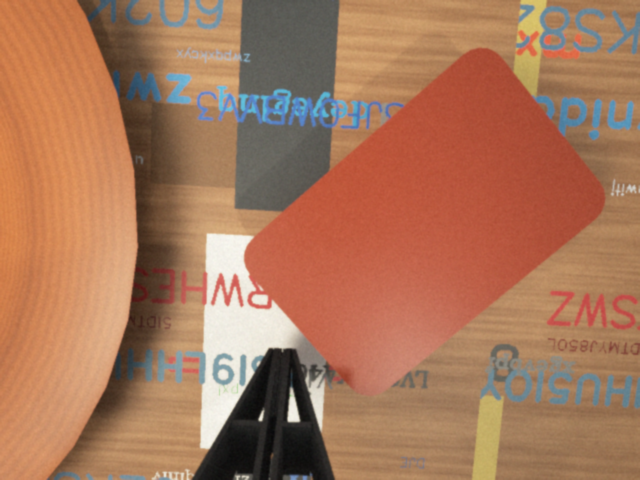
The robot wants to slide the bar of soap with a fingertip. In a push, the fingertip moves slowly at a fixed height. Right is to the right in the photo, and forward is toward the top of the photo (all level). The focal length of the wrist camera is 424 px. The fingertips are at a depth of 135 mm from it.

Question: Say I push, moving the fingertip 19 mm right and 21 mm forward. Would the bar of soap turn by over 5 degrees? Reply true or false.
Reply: false

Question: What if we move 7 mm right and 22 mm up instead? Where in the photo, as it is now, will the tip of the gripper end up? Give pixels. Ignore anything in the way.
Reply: (302, 399)

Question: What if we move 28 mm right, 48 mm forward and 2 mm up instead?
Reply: (374, 216)
